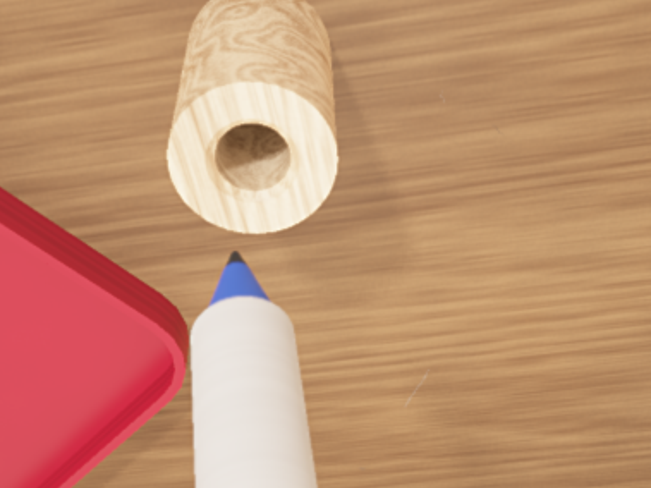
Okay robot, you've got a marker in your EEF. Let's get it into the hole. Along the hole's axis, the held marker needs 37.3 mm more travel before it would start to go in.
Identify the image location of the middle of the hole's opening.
(252, 162)
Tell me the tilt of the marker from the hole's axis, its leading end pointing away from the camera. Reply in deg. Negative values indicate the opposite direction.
-1
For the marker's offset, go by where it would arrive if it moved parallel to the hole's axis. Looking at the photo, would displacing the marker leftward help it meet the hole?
No
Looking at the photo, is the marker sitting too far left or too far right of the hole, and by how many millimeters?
Too far left, 2 mm
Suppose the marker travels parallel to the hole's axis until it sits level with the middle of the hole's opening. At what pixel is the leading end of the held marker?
(245, 118)
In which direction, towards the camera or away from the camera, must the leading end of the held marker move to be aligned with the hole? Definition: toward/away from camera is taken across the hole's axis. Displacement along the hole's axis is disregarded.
away
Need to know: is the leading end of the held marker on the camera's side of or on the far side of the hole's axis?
camera's side
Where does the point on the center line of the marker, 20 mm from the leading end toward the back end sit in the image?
(244, 357)
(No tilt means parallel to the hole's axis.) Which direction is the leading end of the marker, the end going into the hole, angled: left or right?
left
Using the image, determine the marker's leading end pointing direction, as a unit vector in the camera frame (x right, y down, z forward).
[-0.10, -0.71, 0.70]
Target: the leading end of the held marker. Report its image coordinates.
(235, 254)
